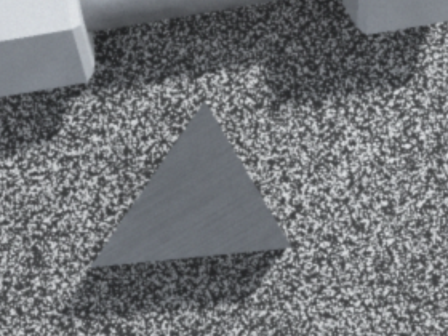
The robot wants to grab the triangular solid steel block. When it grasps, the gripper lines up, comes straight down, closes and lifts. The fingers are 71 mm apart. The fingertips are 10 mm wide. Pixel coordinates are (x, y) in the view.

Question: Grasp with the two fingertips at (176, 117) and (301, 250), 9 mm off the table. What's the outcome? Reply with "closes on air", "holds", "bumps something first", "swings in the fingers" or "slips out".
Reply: holds
